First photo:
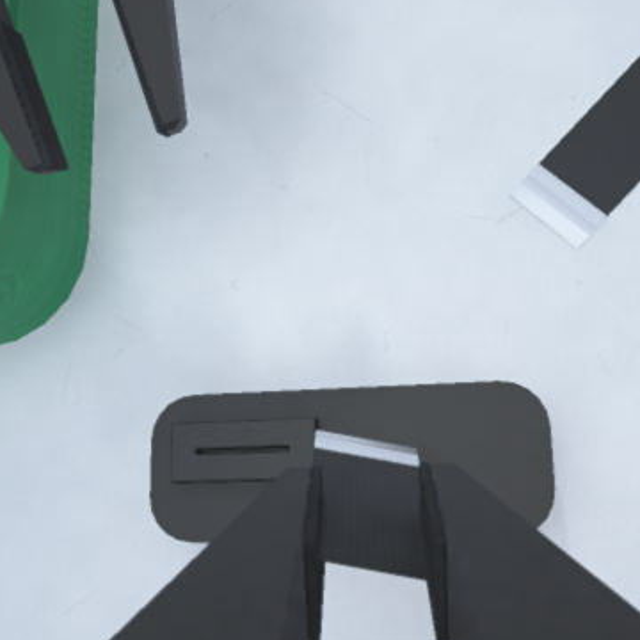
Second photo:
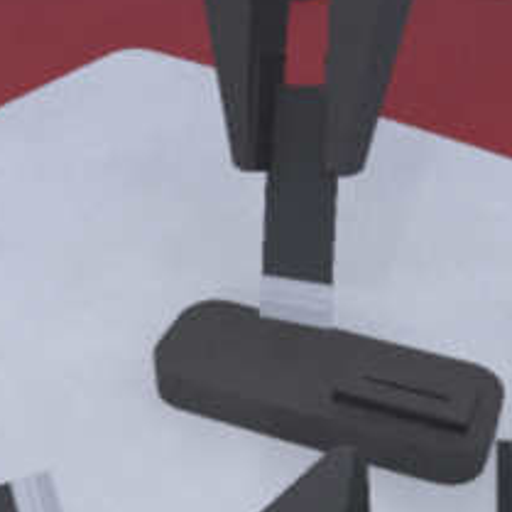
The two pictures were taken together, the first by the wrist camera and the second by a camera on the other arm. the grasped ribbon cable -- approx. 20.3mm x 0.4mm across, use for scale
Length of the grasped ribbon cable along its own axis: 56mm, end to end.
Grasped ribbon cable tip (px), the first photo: (365, 440)
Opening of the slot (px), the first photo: (241, 449)
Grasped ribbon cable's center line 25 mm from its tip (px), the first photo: (368, 487)
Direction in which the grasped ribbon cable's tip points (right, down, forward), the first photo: [0.06, -0.22, 0.97]
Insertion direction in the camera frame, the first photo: [0.22, 0.21, 0.95]
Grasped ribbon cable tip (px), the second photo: (294, 321)
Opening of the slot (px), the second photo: (407, 387)
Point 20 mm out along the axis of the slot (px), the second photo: (414, 322)
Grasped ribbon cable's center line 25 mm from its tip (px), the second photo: (299, 216)
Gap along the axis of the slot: 11 mm
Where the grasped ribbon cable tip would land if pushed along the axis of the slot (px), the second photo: (293, 357)
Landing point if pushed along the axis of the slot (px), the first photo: (373, 446)

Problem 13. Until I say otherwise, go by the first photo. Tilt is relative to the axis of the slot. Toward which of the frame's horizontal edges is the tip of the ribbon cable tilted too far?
Toward the top edge

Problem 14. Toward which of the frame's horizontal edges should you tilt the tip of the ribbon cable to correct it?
Toward the bottom edge

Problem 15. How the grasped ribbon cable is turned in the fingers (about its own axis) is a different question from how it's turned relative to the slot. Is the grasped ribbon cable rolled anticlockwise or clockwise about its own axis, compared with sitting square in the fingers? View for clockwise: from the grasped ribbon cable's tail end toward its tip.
Clockwise

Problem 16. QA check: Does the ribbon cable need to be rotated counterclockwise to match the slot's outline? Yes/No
Yes

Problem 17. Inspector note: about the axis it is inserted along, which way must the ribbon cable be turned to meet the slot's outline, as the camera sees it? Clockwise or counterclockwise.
counterclockwise

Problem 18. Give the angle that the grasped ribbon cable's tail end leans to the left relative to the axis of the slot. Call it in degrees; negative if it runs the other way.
-8
